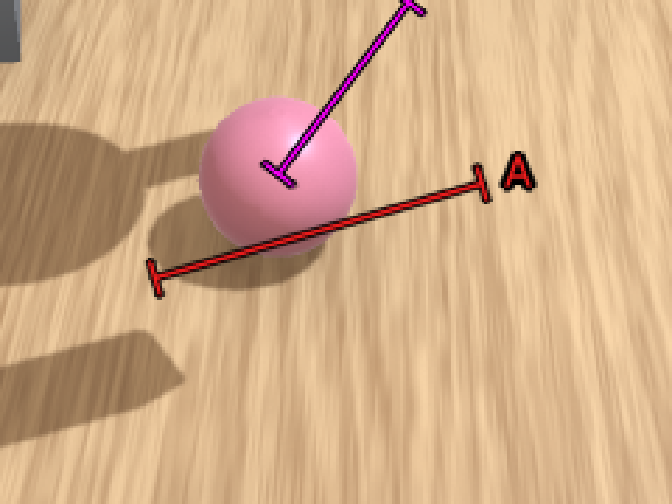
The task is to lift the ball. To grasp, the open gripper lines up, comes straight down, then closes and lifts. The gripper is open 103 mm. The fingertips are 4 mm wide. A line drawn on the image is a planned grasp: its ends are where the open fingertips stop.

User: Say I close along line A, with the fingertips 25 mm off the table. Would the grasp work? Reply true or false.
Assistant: false
